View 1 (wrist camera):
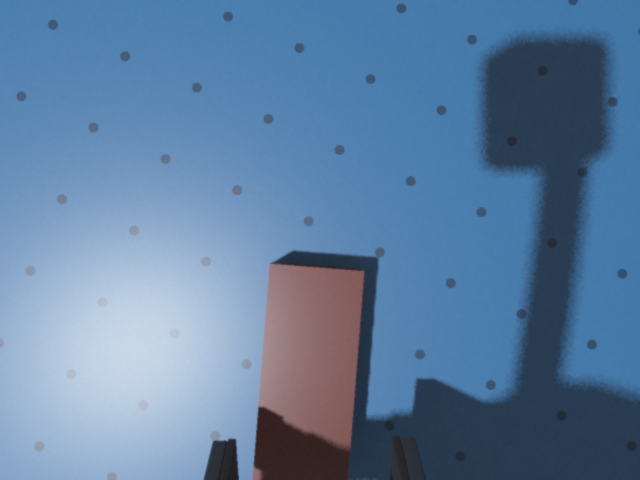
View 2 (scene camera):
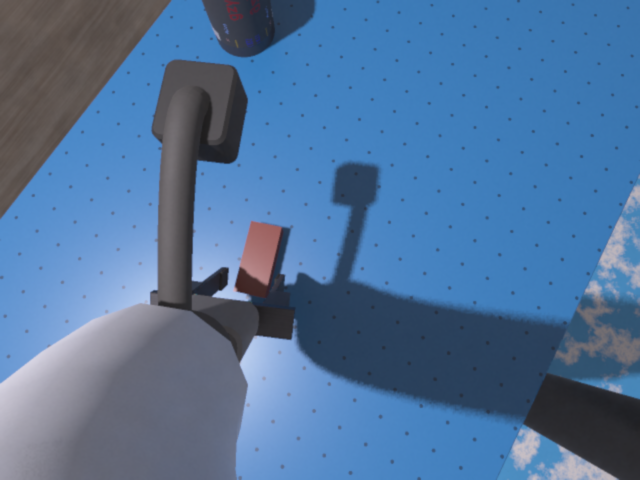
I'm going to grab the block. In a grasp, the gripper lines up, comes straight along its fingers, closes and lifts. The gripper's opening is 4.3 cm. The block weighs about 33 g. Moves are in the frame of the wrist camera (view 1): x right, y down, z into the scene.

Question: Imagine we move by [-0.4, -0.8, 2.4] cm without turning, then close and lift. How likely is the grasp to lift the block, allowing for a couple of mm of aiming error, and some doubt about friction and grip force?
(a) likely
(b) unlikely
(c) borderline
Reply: a
